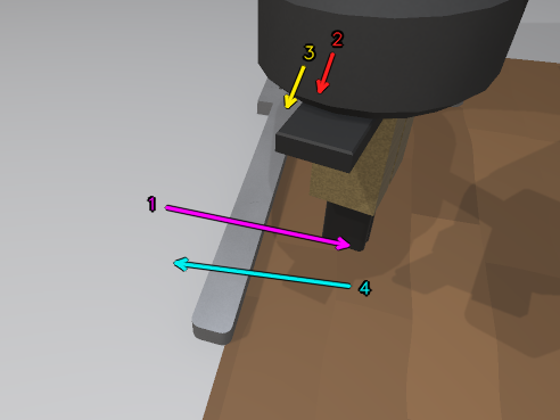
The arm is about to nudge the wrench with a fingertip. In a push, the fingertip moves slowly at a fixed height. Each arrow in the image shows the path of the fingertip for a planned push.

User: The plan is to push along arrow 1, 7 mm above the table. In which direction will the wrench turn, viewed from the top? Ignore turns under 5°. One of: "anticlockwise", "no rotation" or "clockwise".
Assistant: anticlockwise
